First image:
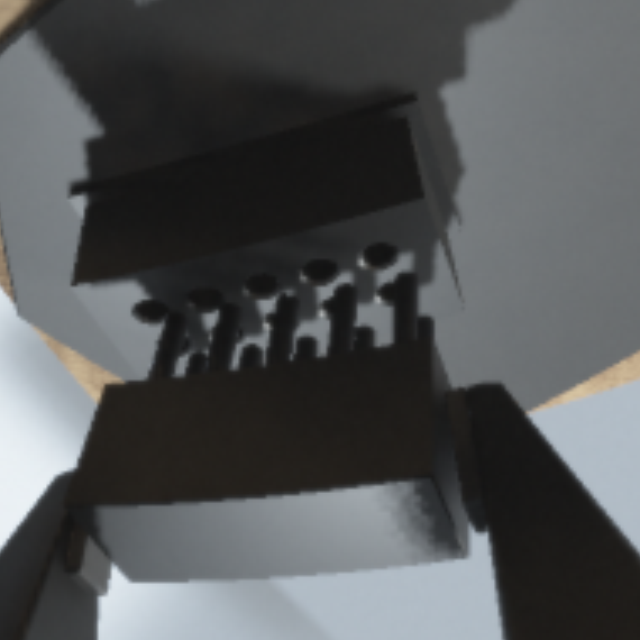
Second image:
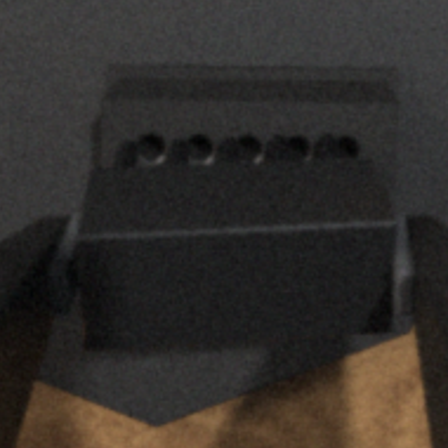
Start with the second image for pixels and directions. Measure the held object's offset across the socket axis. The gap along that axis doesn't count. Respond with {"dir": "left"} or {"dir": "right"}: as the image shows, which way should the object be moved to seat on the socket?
{"dir": "right"}
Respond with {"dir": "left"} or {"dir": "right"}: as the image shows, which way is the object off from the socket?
{"dir": "left"}
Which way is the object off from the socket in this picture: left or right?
left
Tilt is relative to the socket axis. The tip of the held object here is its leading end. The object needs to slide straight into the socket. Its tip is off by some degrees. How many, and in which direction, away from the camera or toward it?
7 degrees, toward the camera.
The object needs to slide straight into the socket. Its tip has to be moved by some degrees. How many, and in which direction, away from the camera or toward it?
7 degrees, away from the camera.
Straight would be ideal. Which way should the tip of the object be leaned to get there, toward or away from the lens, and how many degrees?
Away from the lens, 7°
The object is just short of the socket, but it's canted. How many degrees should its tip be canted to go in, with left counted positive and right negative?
-8°
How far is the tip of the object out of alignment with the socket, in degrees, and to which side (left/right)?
8 degrees, left
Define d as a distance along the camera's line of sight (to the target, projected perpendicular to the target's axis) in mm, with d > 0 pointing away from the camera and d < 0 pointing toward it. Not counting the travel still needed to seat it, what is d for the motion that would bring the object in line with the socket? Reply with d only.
1
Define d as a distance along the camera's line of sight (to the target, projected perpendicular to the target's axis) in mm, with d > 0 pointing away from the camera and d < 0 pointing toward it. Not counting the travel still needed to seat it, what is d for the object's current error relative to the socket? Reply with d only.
-1
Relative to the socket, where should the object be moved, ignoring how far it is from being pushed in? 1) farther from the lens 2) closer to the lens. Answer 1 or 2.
1
